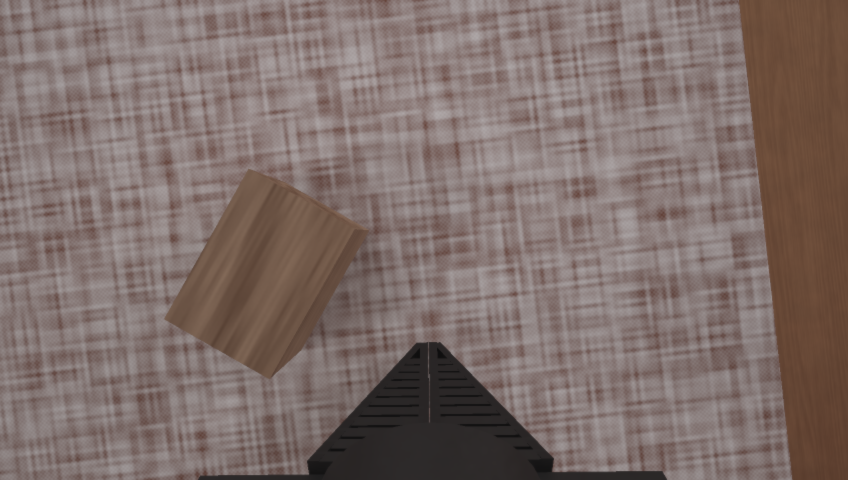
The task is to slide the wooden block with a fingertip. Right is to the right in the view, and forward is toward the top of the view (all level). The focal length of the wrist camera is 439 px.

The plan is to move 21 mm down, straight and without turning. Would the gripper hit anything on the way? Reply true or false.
true
